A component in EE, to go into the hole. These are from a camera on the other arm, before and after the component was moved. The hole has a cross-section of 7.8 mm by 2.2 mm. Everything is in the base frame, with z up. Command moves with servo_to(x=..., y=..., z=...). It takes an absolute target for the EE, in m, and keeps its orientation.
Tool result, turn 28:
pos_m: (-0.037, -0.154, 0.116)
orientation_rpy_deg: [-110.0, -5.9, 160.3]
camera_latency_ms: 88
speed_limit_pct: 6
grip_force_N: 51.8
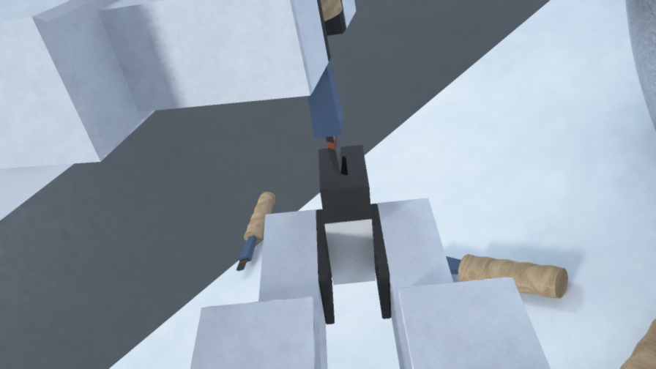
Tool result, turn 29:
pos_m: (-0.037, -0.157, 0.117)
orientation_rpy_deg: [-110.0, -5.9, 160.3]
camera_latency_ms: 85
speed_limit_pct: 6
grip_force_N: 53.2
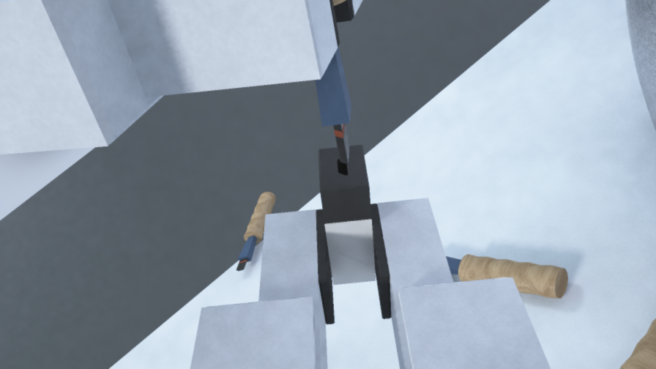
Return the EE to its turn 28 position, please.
servo_to(x=-0.037, y=-0.154, z=0.116)
